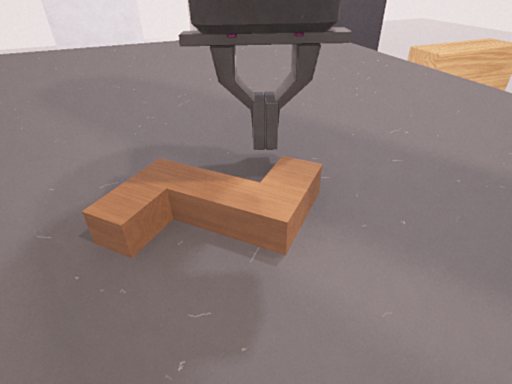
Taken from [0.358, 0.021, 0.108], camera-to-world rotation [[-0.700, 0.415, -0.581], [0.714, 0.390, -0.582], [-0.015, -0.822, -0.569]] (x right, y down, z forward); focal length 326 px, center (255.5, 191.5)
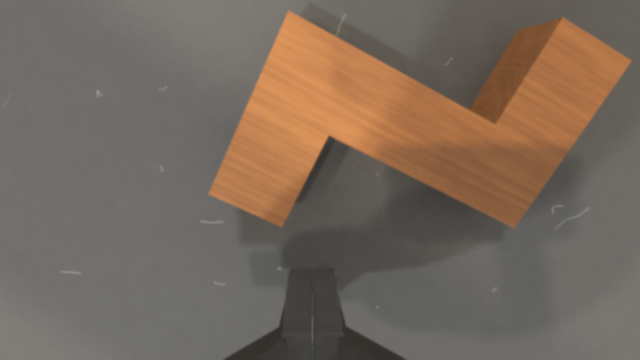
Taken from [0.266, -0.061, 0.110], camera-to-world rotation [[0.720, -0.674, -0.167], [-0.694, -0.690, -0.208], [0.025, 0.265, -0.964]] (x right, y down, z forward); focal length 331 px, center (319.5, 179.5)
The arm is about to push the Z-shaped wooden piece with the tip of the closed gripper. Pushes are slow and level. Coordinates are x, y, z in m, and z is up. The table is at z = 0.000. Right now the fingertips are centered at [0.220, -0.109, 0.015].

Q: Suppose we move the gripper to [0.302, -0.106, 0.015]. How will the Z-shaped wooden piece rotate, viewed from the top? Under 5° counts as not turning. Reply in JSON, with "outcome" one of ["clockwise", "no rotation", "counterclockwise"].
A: {"outcome": "counterclockwise"}

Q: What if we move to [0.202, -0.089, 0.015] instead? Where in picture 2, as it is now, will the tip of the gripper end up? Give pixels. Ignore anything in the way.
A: [231, 293]

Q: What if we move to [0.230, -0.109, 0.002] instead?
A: [331, 259]
